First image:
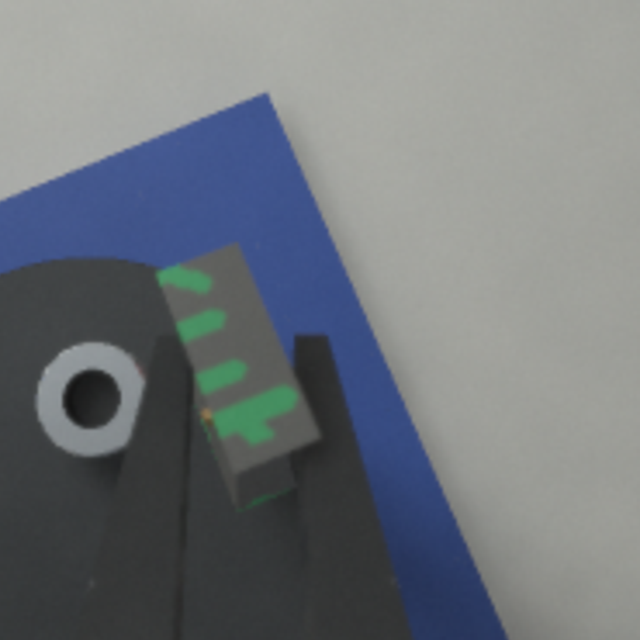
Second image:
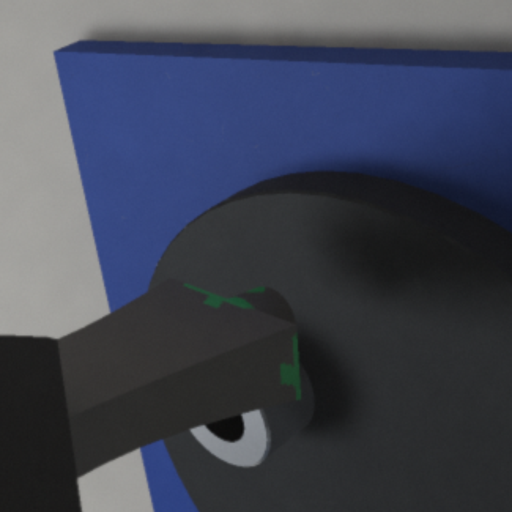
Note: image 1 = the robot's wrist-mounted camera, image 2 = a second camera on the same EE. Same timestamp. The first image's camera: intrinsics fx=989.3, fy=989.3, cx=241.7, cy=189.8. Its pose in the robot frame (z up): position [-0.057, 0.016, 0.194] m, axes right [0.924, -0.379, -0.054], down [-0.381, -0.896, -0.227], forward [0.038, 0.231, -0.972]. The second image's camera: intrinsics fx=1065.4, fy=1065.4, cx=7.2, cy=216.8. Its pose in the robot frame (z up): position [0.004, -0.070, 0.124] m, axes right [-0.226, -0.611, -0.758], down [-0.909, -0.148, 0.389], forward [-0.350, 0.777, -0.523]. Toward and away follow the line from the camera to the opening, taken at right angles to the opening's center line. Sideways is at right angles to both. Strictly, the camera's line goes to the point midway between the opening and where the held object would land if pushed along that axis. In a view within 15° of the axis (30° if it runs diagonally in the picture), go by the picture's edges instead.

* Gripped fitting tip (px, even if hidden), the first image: (238, 433)
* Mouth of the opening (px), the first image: (91, 398)
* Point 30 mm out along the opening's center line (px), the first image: (47, 393)
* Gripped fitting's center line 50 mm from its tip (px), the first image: (236, 367)
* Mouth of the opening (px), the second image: (218, 413)
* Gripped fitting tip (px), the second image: (272, 317)
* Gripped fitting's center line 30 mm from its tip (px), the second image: (91, 393)
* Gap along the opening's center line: 1 mm
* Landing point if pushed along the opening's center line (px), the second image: (276, 314)
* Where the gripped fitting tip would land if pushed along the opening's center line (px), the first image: (238, 433)
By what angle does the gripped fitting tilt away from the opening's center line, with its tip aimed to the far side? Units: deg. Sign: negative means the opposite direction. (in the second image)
-2
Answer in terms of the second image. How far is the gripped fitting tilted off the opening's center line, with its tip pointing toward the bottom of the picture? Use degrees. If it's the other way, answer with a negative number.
10
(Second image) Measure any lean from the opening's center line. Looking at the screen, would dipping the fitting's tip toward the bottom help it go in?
No
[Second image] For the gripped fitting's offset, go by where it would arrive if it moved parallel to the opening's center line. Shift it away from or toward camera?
Away
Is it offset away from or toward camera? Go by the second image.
Toward
